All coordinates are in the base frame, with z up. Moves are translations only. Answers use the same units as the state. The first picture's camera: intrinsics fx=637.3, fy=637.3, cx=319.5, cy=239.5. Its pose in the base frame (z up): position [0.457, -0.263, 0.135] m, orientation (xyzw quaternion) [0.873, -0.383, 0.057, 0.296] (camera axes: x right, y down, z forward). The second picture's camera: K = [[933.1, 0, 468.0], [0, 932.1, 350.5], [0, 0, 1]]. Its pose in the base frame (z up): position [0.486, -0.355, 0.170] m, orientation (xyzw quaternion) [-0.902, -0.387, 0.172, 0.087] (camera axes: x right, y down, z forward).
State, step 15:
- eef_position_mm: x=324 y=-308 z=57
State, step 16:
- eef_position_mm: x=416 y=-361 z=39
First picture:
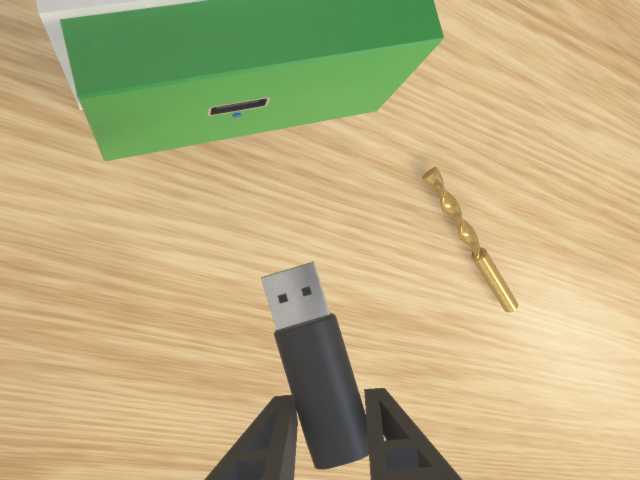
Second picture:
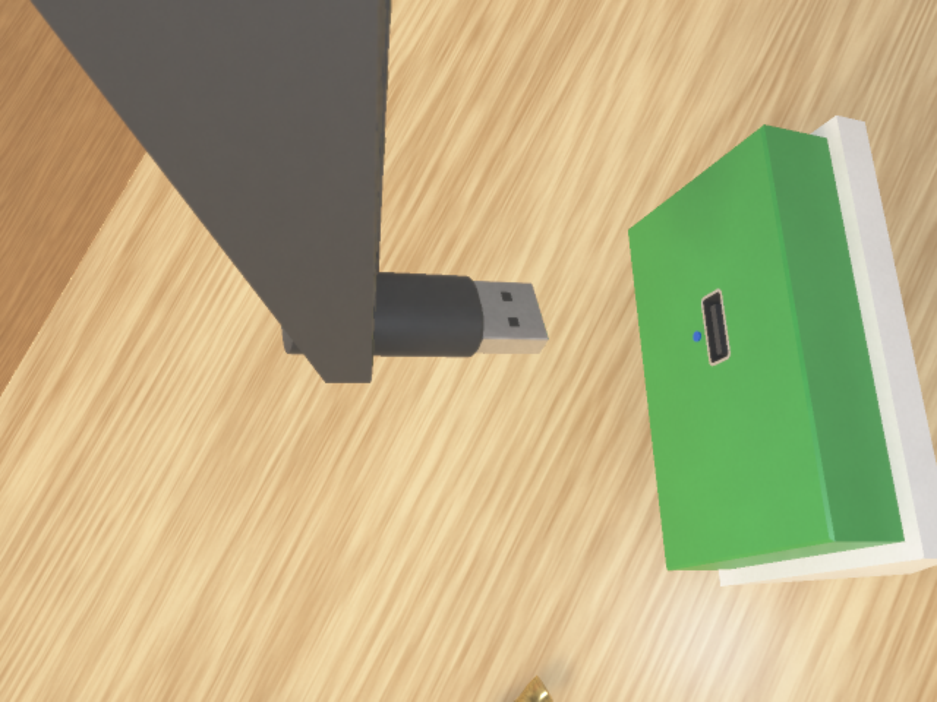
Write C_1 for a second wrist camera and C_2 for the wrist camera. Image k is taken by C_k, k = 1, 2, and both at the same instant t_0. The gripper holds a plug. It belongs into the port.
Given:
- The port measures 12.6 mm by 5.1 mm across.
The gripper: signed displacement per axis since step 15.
x=92 y=-53 z=-18
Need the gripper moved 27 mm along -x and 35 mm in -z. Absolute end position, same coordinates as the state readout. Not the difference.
x=389 y=-361 z=4
